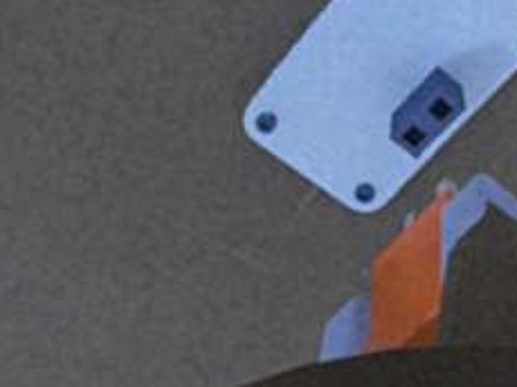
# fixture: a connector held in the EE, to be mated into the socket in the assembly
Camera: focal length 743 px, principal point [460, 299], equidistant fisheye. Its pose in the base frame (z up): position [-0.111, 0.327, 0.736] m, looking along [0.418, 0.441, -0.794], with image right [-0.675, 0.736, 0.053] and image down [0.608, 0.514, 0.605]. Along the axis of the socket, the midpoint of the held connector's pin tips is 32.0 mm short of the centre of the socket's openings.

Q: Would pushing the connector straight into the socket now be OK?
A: Yes. It's lined up and straight, so guide it straight in.

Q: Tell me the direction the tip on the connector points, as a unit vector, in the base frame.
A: [0.01, 0.00, -1.00]

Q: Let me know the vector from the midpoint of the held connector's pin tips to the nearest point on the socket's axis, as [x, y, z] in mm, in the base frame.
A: [0.0, -0.1, 0.0]

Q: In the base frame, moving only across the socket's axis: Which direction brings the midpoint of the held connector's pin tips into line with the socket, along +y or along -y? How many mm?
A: -y, 0.1 mm

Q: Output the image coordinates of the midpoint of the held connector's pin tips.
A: [430, 202]

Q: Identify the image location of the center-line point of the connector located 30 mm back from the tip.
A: [435, 315]

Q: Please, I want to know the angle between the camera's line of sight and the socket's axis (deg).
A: 24°

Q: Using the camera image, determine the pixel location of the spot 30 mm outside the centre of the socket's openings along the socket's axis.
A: [429, 196]

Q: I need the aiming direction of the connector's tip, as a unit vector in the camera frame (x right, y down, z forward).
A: [-0.06, -0.60, 0.80]

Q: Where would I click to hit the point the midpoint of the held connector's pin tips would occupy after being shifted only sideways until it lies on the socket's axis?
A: [430, 202]

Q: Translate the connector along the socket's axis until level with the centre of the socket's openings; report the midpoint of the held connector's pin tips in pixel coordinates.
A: [427, 124]
